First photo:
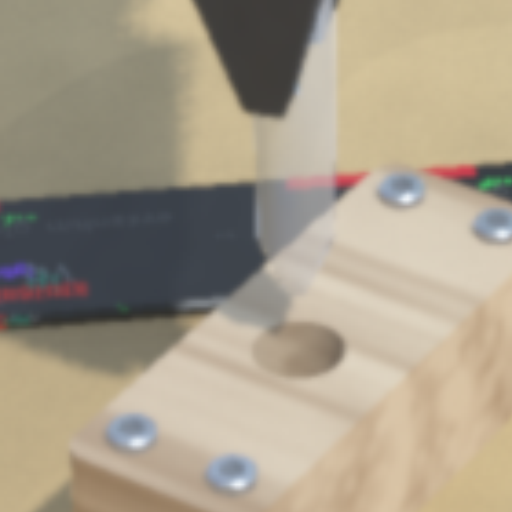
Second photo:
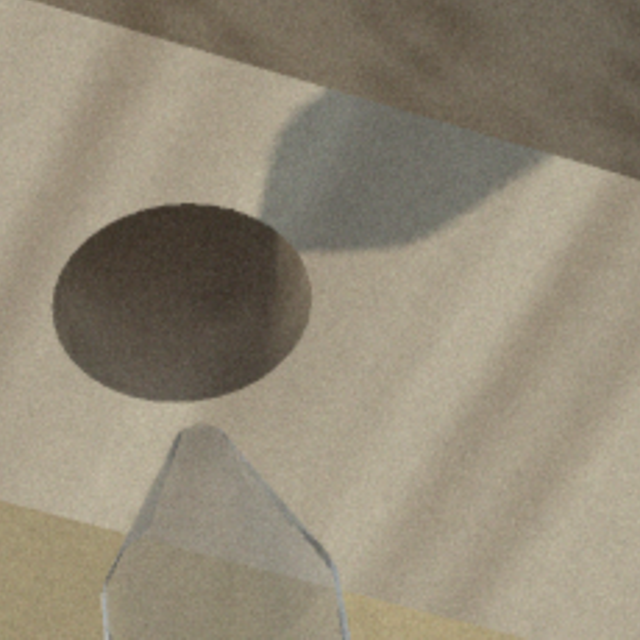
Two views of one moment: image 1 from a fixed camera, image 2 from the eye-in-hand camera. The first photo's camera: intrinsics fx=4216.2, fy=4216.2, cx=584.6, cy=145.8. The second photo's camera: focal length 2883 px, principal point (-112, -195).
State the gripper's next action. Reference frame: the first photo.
It's lined up and straight, so slide it straight in.
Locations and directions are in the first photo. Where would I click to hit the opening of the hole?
(298, 349)
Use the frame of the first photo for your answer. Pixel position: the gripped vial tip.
(296, 290)
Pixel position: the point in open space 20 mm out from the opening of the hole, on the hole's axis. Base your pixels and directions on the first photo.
(296, 197)
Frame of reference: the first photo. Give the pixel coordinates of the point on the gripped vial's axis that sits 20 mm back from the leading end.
(294, 135)
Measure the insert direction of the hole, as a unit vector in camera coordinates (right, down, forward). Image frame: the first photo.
[-0.02, 0.82, 0.57]
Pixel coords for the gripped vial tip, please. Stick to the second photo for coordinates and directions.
(200, 445)
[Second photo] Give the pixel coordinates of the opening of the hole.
(181, 305)
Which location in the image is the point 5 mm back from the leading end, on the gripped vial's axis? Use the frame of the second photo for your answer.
(214, 546)
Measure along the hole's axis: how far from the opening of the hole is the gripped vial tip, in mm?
7.9 mm
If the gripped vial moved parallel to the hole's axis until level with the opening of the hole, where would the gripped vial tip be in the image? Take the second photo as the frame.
(181, 302)
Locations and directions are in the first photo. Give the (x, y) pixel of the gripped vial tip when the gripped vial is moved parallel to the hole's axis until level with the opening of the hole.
(297, 349)
